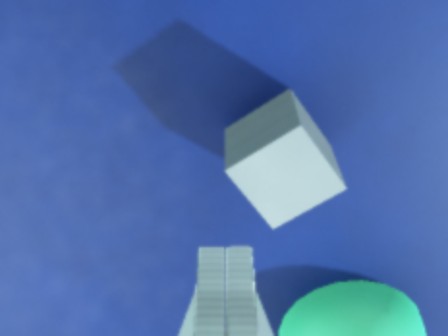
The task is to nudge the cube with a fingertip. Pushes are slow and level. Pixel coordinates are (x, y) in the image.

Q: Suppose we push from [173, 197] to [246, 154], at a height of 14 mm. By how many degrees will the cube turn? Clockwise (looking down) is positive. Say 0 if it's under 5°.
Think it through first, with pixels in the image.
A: In the image, it goes mostly right.
The center of mass is at [281, 157].
The push's line passes above the center of mass.
Pushing right, above the center of mass, turns it clockwise.
Answer: 32
